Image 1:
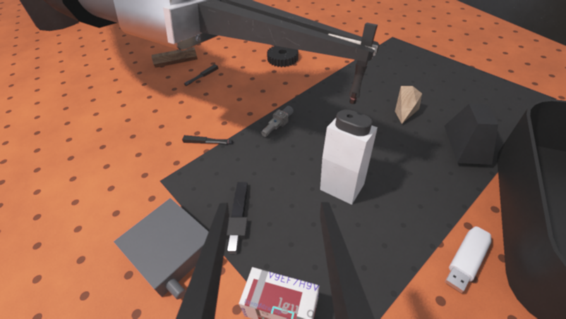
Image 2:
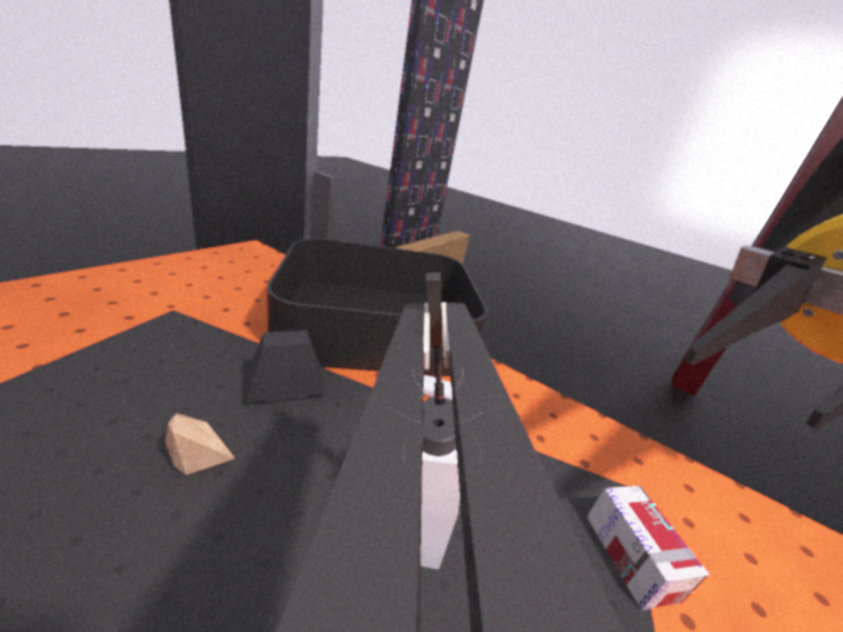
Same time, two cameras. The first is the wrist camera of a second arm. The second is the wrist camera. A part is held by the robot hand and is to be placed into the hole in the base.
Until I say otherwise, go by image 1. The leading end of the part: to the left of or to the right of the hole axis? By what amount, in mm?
0 mm
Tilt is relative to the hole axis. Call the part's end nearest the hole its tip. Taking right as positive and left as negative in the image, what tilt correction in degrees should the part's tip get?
2°
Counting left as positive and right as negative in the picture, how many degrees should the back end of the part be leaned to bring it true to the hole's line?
2°
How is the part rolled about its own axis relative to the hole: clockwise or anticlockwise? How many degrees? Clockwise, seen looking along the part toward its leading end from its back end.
Can't tell exactly from this view: somewhere between 23° clockwise and 13° anticlockwise. I'd look again from closer, or from another side.
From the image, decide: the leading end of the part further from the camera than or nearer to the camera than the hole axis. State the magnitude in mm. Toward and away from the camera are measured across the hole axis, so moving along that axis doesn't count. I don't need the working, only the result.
0 mm
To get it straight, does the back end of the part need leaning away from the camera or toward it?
Toward the camera
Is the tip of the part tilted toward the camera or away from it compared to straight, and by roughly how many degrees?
Toward the camera, 5°
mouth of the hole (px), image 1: (349, 116)
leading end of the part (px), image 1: (352, 102)
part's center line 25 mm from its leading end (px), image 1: (360, 68)
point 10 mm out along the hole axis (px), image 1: (352, 104)
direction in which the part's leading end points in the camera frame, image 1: [-0.09, 0.80, 0.59]
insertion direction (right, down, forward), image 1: [-0.04, 0.76, 0.65]
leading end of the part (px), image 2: (439, 401)
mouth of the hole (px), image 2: (438, 422)
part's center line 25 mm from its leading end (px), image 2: (437, 347)
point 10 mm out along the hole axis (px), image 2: (439, 403)
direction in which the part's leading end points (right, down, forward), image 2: [0.06, 0.90, 0.44]
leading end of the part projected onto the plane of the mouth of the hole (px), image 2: (438, 423)
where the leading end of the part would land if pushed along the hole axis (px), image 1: (349, 116)
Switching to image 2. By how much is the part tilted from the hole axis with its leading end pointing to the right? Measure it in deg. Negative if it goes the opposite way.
+5
